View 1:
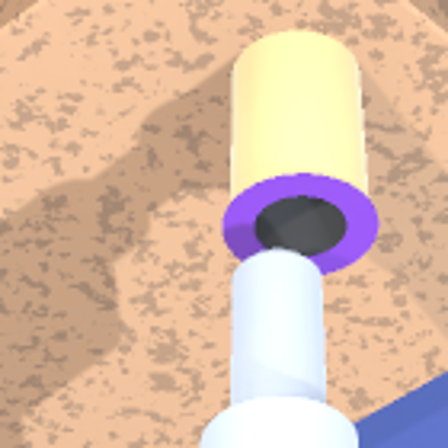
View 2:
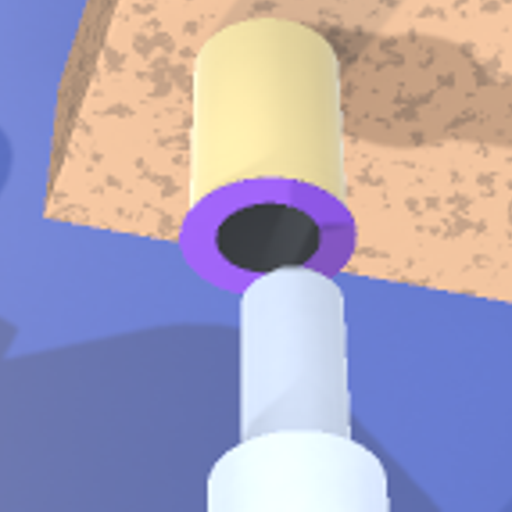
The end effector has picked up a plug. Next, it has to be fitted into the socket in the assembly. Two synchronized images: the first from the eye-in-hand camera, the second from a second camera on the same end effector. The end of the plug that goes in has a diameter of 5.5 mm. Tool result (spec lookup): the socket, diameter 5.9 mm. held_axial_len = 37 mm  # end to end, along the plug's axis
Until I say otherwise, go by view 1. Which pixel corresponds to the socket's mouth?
x=300, y=226
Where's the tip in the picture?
x=276, y=268
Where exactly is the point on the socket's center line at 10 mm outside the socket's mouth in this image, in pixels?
x=304, y=377
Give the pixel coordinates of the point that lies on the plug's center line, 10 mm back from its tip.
x=279, y=426
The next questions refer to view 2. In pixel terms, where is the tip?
x=292, y=289
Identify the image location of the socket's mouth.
x=268, y=237
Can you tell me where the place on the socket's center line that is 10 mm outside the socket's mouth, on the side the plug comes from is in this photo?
x=270, y=406
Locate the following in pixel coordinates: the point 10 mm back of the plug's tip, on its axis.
x=296, y=466
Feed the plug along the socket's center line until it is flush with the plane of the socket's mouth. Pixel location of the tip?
x=291, y=249
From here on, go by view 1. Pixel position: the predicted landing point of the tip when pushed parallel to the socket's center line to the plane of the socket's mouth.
x=276, y=232
